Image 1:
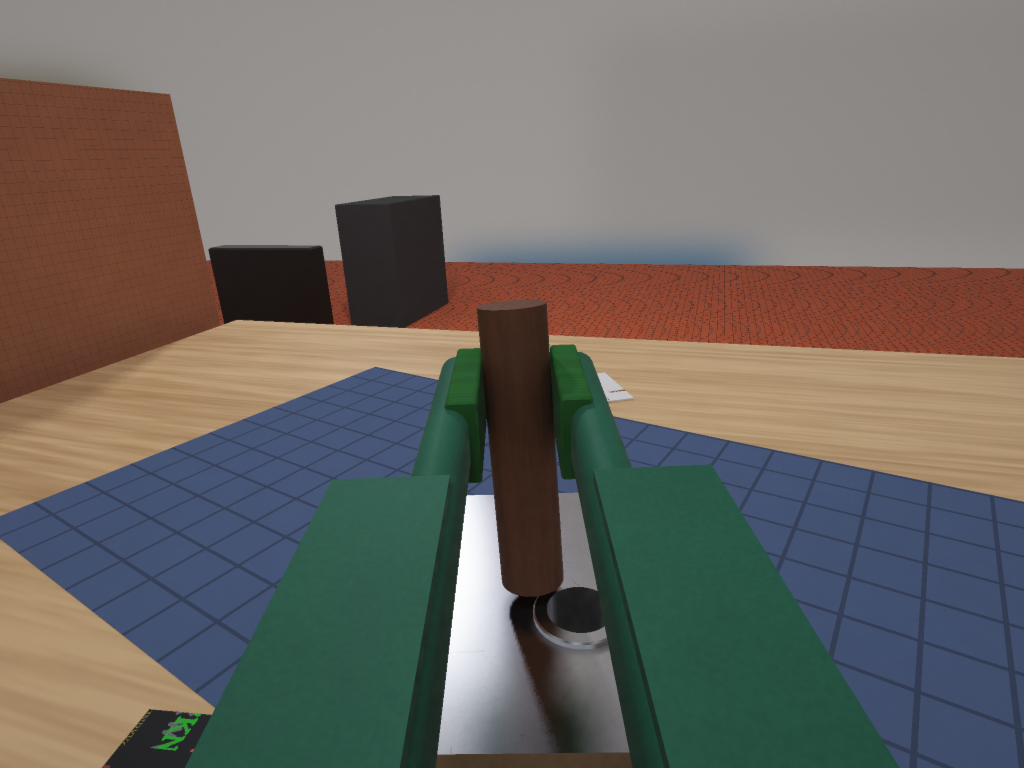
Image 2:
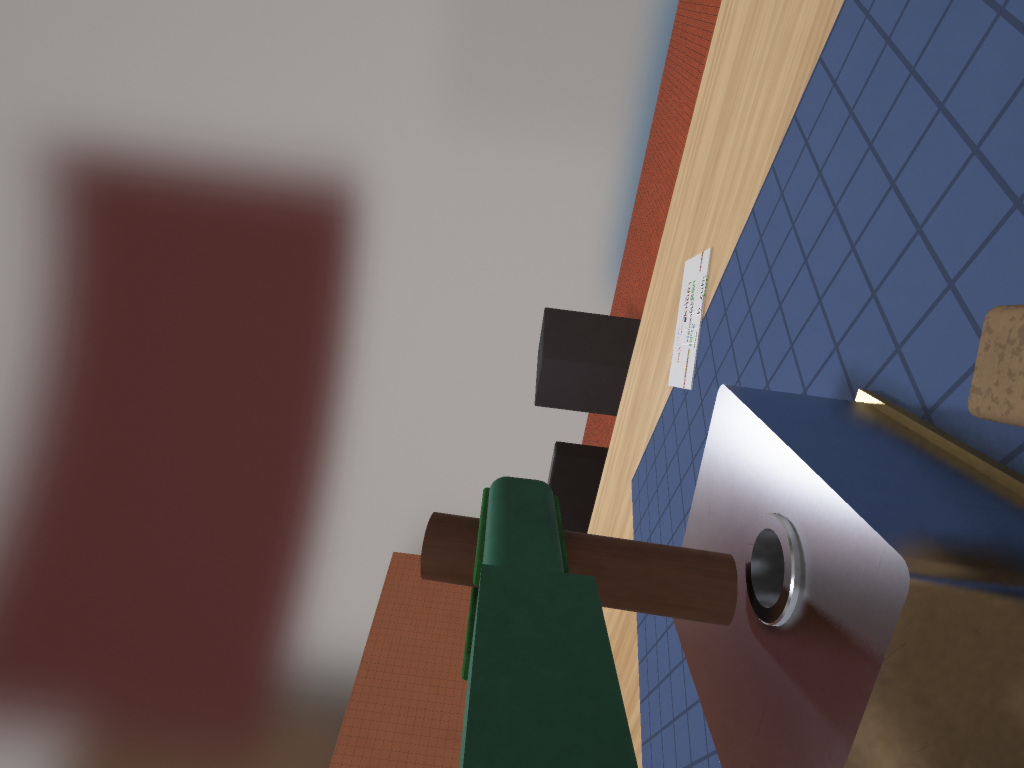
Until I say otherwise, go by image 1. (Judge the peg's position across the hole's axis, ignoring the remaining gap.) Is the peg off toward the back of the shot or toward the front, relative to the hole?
Toward the back
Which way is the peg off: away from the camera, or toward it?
away
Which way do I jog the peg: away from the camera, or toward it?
toward
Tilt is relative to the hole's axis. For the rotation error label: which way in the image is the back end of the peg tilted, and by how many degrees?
Left, 2°
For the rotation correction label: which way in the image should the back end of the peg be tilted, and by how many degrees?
Right, 2°
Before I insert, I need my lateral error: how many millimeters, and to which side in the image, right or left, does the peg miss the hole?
12.0 mm, left
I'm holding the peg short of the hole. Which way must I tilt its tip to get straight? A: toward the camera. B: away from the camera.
B
